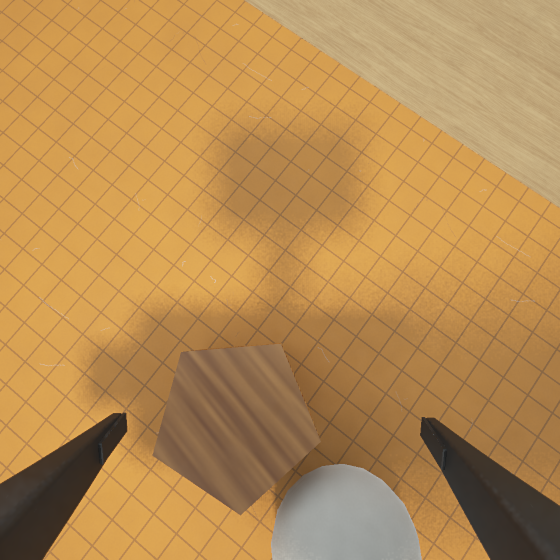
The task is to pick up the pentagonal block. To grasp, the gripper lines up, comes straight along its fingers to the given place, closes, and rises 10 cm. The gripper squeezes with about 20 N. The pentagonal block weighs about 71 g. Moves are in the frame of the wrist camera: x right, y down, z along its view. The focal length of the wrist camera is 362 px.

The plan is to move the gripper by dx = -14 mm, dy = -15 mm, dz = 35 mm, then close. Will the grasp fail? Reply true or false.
false

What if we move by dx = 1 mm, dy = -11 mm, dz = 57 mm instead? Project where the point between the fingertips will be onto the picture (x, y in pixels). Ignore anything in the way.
[277, 357]

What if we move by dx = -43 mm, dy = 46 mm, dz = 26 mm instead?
[172, 508]
